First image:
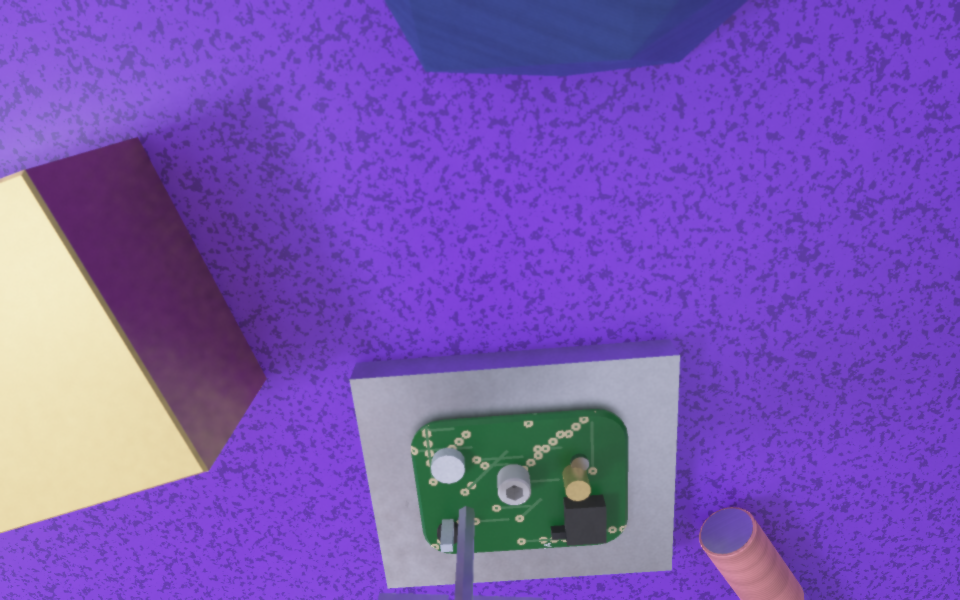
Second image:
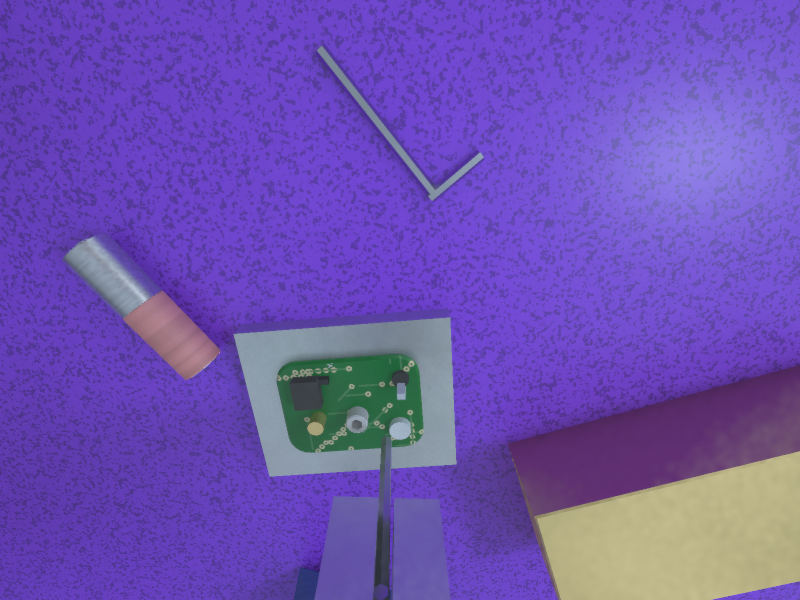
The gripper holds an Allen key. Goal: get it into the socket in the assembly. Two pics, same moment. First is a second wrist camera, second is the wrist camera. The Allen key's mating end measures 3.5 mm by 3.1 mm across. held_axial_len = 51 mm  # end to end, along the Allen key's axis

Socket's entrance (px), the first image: [514, 492]
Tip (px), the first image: [466, 512]
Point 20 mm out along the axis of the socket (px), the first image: [519, 562]
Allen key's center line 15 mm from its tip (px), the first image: [464, 567]
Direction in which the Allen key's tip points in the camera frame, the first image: [0.01, -0.38, 0.93]
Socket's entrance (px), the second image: [356, 424]
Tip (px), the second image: [386, 439]
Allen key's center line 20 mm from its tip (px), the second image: [385, 488]
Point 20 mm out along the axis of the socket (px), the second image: [349, 468]
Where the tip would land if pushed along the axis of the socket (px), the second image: [387, 426]
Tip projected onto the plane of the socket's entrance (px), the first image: [467, 490]
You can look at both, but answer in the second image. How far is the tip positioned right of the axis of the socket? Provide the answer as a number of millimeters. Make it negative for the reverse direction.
10.2
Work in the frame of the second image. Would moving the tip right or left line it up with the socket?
Left
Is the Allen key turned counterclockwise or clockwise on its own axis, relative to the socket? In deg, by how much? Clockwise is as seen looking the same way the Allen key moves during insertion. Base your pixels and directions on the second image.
0 degrees
